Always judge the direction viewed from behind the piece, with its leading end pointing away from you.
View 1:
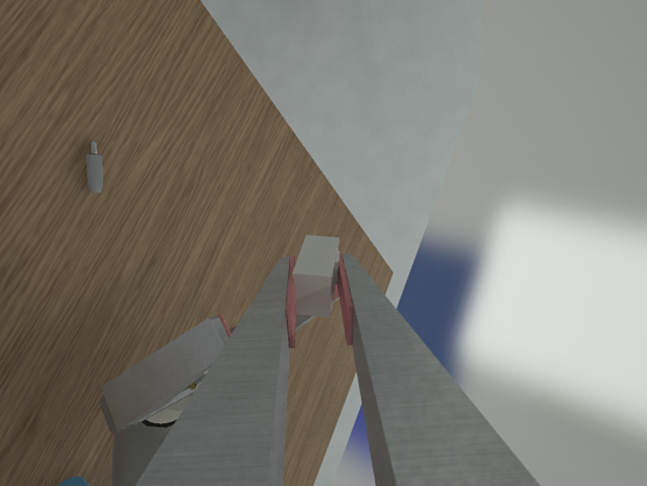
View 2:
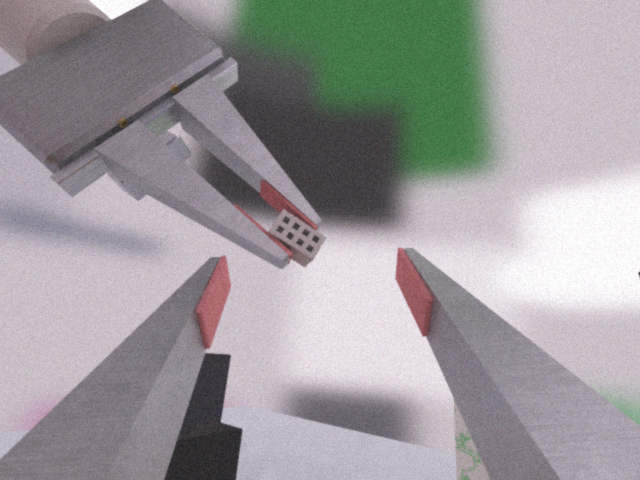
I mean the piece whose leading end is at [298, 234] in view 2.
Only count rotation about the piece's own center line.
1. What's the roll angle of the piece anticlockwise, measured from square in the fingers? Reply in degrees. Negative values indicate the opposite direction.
-11
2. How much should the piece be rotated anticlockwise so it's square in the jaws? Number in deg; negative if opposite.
11
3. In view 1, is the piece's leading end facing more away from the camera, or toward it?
away
